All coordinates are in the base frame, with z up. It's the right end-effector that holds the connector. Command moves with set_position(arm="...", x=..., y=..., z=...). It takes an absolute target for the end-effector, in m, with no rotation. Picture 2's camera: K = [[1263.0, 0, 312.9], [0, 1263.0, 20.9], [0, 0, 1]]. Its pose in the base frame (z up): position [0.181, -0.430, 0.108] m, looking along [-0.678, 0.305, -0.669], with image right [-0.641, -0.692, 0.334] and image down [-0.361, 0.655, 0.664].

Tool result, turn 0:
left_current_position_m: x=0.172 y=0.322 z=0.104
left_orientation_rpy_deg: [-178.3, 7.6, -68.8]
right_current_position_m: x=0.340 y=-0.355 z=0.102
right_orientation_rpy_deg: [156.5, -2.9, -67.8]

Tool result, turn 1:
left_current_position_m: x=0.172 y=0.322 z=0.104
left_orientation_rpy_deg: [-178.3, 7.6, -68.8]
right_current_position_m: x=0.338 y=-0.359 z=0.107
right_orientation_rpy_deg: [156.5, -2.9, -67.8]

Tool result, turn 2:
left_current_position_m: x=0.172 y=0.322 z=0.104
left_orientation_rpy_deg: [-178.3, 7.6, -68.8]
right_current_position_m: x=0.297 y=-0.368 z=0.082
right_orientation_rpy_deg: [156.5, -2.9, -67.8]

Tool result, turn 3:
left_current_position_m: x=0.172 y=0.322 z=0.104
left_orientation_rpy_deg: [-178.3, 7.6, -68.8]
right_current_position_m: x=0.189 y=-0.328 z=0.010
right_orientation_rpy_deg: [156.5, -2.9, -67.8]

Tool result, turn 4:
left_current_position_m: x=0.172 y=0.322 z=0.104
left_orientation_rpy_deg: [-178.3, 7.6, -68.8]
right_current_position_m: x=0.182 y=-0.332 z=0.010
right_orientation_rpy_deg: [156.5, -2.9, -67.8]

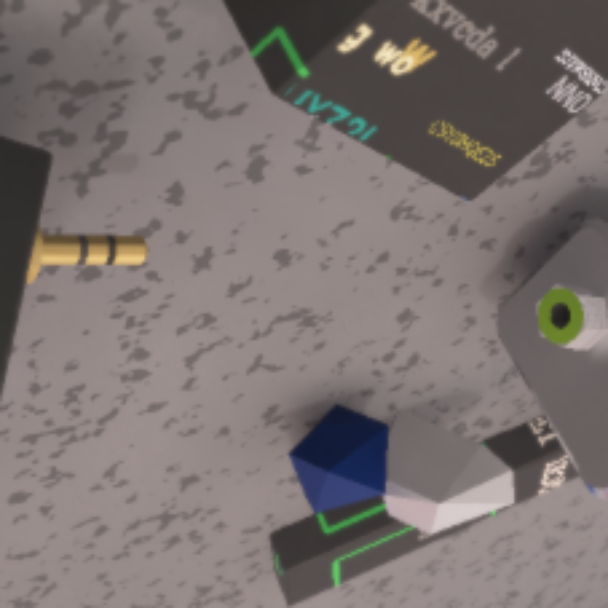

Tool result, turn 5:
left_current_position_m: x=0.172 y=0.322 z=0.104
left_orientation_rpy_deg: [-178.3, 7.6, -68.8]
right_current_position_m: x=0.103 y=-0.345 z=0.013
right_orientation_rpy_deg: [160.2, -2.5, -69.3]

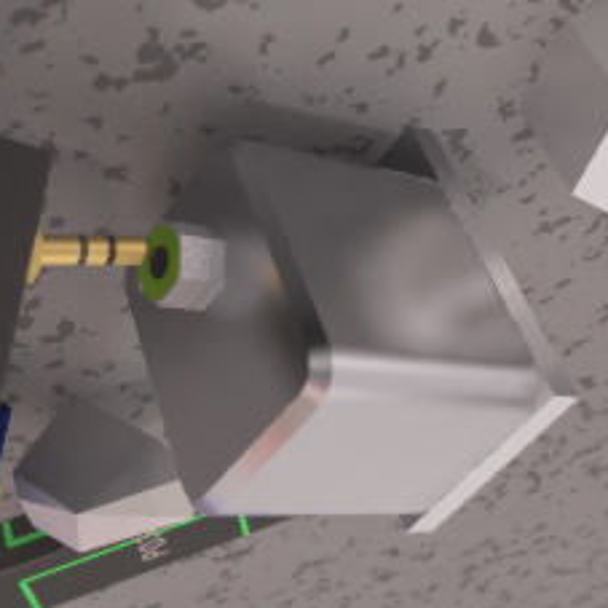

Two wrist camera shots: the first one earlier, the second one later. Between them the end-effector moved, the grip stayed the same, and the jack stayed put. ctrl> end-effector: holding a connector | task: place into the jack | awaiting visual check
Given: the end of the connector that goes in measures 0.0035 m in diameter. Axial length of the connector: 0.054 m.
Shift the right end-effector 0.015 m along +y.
set_position(arm="right", x=0.103, y=-0.330, z=0.013)
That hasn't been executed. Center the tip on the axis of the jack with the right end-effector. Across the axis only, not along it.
set_position(arm="right", x=0.103, y=-0.345, z=0.015)
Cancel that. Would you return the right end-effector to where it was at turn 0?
set_position(arm="right", x=0.340, y=-0.355, z=0.102)
